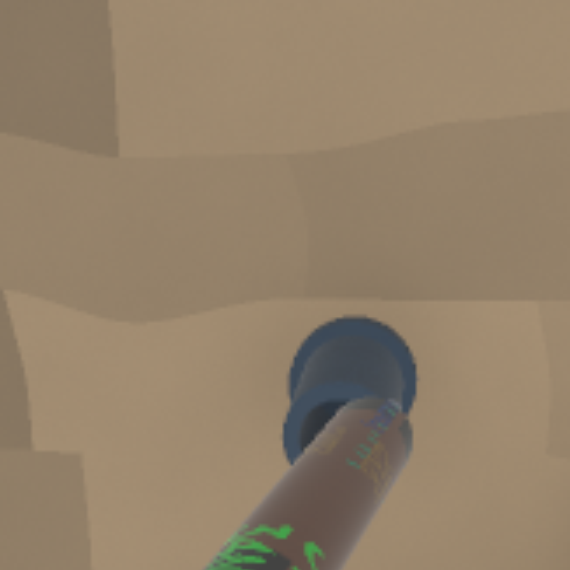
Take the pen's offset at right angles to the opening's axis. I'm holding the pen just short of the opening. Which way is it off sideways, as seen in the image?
Right.
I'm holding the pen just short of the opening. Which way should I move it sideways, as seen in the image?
Left.
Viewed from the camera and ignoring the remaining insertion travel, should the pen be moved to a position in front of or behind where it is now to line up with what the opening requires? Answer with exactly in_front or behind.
behind
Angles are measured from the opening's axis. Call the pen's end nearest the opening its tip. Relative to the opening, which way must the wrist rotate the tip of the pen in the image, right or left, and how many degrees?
Left, 7 degrees
